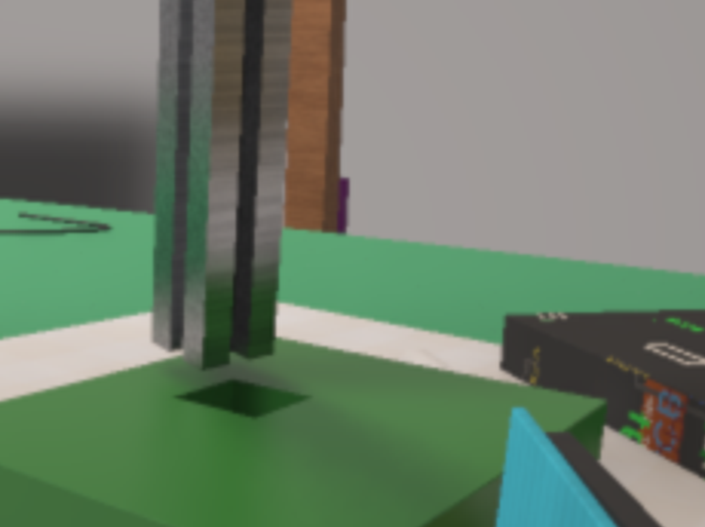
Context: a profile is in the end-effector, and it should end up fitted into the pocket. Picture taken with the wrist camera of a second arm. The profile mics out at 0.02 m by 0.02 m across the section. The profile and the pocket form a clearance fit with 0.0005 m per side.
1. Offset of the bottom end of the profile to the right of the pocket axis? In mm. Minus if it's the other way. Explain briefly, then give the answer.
Tip at (212, 348), pocket at (243, 397)
Gap along the axis ≈ 4.8 mm
Pushed straight in, it lands at (211, 368)
Its miss has a component of 33.4 px to the left
Scale that way ≈ 4.58 px/mm
Offset = 33.4 / 4.58 = 7.3 mm
Answer: -7.3

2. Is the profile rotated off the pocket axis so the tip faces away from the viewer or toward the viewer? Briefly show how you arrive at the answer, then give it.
If it were straight, the profile would be seen about 77° from end-on
It's seen about 69° from end-on
Its rear end leans 77 - 69 = 8° toward the viewer, so its tip points away from the viewer
Answer: away

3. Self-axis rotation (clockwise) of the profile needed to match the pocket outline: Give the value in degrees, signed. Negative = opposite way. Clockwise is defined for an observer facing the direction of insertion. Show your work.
Across its tip, its midline runs from (175, 356) to (247, 340)
Matched to the pocket, that would run from (184, 359) to (238, 337)
So it's rolled about 17° clockwise
Answer: -17

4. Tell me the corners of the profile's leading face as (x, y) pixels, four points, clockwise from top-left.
(151, 342), (222, 327), (274, 354), (201, 370)

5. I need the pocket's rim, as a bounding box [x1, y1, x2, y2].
[172, 378, 313, 418]

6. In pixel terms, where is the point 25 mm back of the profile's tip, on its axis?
(216, 242)

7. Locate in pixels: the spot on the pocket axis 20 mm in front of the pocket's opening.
(248, 303)

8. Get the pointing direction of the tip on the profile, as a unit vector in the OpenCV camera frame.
[-0.02, 0.96, 0.28]

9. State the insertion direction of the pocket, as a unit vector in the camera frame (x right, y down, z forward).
[-0.03, 0.99, 0.16]

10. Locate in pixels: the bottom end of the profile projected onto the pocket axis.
(244, 375)
